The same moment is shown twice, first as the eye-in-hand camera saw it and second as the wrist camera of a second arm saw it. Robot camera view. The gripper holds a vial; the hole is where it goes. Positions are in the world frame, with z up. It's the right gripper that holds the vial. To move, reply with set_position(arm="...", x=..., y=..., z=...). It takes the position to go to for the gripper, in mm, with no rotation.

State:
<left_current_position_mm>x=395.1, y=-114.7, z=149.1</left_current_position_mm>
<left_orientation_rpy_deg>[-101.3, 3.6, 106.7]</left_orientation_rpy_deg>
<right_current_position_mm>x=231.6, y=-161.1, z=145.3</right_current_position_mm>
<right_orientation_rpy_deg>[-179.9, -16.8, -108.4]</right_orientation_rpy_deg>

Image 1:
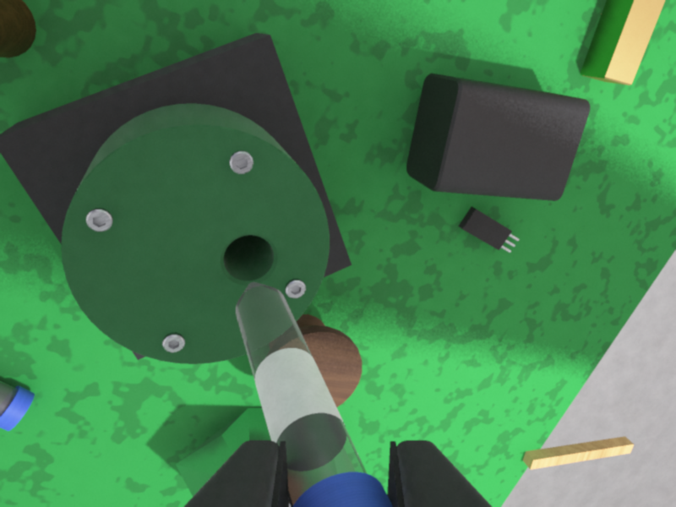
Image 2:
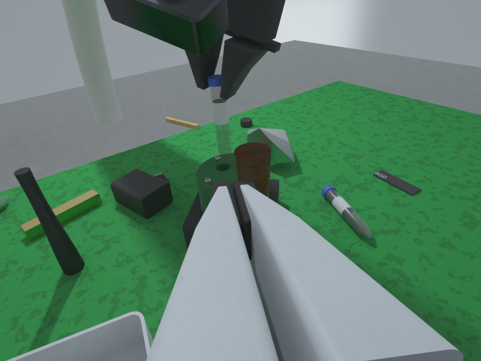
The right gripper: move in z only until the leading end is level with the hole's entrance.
set_position(arm="right", x=231.6, y=-161.1, z=141.8)
